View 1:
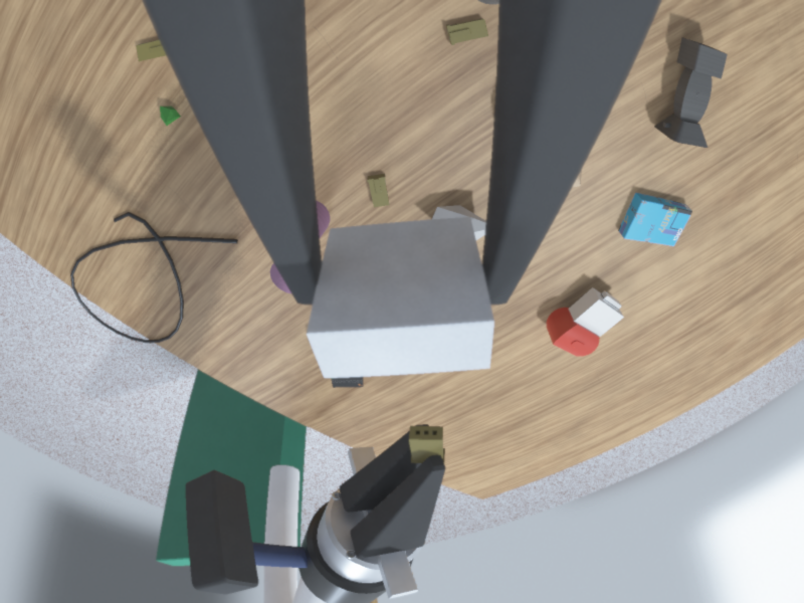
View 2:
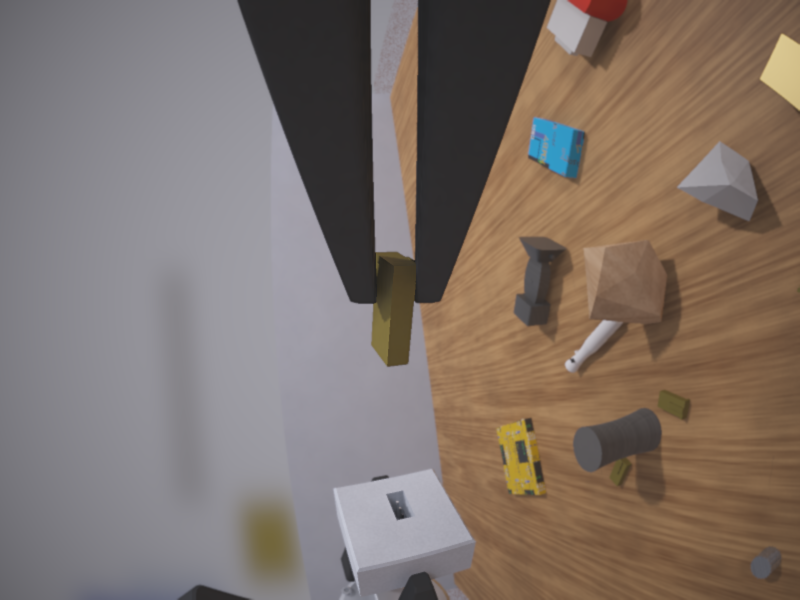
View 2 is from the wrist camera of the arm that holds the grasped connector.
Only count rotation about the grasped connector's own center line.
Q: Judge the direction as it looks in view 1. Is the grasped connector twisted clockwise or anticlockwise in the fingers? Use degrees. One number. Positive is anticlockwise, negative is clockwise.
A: -21

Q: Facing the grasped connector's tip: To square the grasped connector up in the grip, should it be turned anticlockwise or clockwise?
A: Anticlockwise

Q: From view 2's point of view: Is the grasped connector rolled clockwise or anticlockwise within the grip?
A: Anticlockwise

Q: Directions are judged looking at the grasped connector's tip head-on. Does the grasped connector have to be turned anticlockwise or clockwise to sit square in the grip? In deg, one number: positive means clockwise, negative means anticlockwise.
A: -21
